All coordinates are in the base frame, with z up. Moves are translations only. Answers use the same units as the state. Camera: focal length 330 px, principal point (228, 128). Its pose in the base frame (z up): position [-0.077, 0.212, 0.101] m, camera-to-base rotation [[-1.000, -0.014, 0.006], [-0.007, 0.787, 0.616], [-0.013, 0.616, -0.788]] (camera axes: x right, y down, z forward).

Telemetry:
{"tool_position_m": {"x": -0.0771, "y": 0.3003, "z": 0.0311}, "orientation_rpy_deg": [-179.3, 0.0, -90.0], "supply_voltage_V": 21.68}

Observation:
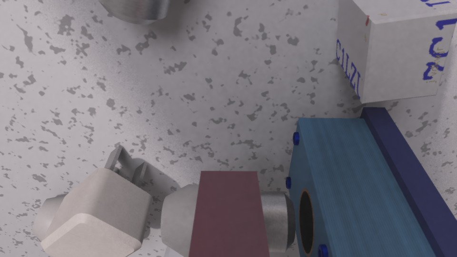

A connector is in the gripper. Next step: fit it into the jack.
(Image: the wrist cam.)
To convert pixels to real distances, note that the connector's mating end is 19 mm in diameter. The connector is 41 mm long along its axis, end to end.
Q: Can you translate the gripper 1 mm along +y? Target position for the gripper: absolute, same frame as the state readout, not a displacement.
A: {"x": -0.0771, "y": 0.3013, "z": 0.0311}
